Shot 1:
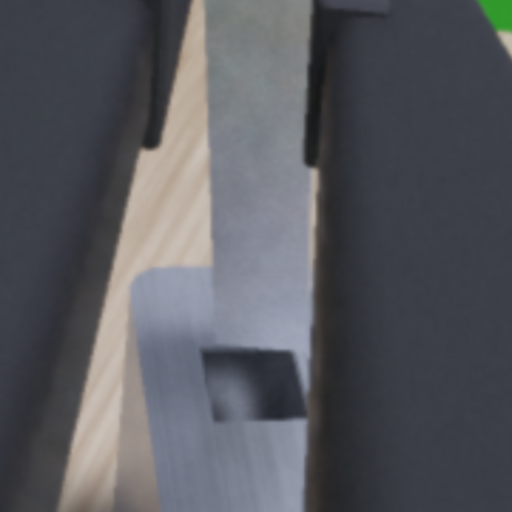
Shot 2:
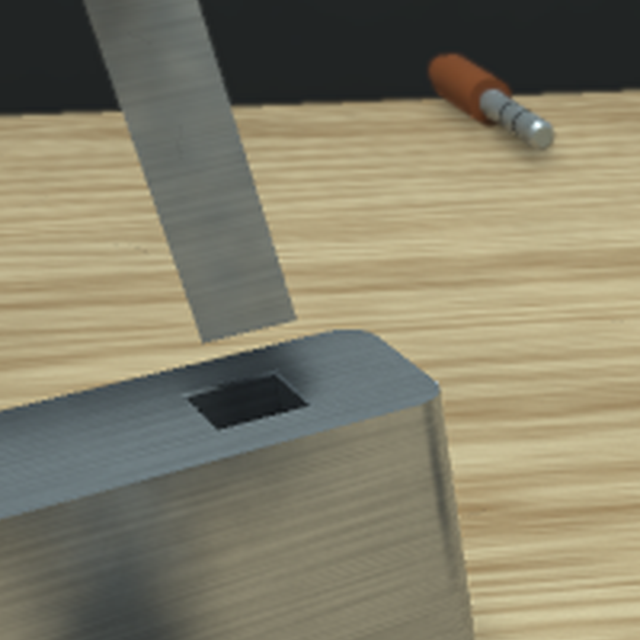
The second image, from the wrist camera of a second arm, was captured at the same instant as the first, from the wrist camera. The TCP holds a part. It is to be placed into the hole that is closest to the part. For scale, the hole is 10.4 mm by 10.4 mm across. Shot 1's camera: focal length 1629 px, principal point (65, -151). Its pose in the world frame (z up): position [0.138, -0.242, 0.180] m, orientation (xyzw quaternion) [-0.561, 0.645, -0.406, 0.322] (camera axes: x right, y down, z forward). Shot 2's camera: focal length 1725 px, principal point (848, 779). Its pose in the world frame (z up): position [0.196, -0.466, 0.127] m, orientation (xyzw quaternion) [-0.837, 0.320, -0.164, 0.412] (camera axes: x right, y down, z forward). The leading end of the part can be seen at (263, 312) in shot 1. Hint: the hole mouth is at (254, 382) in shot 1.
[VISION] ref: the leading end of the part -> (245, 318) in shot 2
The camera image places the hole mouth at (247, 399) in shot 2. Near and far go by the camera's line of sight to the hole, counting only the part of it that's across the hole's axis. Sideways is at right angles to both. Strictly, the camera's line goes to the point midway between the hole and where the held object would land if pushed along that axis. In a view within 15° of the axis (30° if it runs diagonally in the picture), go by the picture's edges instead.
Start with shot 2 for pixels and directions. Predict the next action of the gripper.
Tilt the part's back end 6 degrees to the right and 5 degrees toward the viewer, pivoting on its tip. Roll it 14 degrees anticlockwise, as seen from its back end. Move the part 1.5 mm to the left. Then push it straight in.
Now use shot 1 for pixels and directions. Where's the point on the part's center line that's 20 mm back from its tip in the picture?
(262, 179)
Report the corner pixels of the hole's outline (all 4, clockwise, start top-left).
(202, 349), (291, 347), (309, 417), (215, 419)
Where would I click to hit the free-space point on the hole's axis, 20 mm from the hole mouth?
(272, 244)
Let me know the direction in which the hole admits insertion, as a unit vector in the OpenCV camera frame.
[-0.04, 0.89, 0.46]
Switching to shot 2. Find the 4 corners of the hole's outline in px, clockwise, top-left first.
(184, 394), (274, 371), (310, 404), (218, 428)
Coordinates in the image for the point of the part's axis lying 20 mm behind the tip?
(181, 127)
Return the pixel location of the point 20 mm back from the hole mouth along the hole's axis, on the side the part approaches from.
(208, 219)
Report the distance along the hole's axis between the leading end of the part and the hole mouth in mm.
9.1 mm
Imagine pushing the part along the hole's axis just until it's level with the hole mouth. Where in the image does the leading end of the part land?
(261, 397)
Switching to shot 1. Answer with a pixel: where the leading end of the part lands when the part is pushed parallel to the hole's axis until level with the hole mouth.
(255, 372)
